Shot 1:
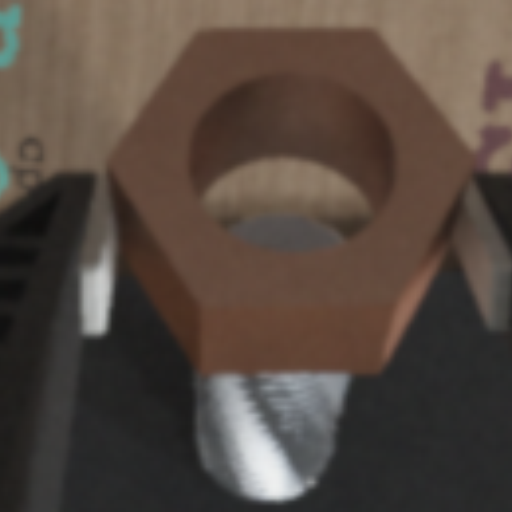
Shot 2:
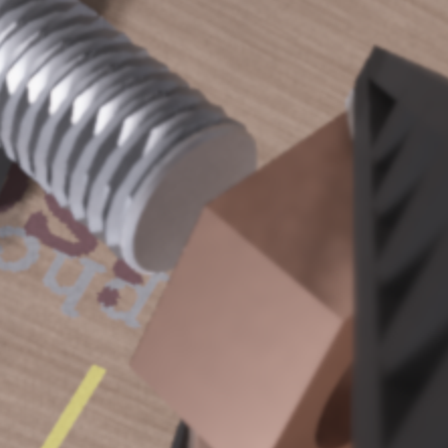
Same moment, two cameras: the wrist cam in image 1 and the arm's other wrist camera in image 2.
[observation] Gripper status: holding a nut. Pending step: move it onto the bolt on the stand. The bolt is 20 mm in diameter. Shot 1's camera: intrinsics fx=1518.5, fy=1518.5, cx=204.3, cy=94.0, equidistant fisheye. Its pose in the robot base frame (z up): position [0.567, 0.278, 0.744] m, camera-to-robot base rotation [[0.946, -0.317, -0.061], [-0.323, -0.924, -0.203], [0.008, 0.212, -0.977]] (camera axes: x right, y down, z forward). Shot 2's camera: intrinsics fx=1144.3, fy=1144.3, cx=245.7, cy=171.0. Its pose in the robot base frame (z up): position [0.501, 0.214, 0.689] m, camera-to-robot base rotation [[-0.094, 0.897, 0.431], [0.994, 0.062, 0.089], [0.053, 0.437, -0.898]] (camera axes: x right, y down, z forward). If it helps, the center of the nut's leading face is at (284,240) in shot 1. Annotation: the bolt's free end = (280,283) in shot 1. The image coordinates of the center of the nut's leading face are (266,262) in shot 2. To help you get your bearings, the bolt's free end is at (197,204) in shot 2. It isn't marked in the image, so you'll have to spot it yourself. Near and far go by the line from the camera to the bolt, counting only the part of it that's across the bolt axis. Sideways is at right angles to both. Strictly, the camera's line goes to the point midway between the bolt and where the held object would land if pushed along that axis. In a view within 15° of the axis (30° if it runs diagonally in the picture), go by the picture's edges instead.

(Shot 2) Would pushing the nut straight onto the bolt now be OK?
Yes. It's lined up and straight, so guide it straight on.
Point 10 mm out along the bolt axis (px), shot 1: (284,242)
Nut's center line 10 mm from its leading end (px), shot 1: (289,194)
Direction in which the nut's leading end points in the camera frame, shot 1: [0.00, 0.55, 0.83]
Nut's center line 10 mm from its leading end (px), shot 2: (336,322)
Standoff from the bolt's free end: 0.0106 m
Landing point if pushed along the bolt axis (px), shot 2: (196,204)
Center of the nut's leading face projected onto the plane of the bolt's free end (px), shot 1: (280,283)
